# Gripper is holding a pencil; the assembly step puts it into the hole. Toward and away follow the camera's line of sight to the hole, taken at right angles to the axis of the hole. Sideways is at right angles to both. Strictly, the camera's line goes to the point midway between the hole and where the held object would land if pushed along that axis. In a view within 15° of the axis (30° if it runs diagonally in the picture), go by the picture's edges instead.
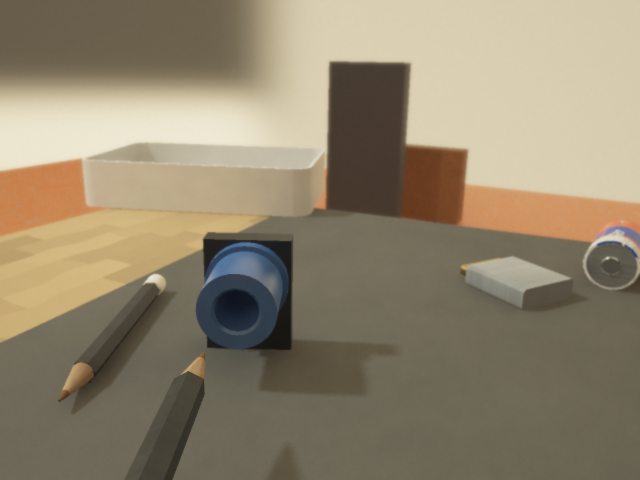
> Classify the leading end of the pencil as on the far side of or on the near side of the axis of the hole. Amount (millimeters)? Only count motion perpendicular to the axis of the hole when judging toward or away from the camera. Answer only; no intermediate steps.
far side, 3.0 mm
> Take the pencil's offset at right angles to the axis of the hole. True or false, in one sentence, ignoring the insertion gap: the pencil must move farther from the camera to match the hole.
False, it must not move farther from the camera.
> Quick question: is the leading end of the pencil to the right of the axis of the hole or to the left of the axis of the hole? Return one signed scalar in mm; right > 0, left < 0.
-4.6
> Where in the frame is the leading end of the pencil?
[203, 354]
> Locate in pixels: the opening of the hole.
[236, 312]
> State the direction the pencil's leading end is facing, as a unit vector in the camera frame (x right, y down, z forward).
[0.02, -0.29, 0.96]
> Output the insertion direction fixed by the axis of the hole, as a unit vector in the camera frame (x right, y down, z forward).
[0.02, -0.29, 0.96]
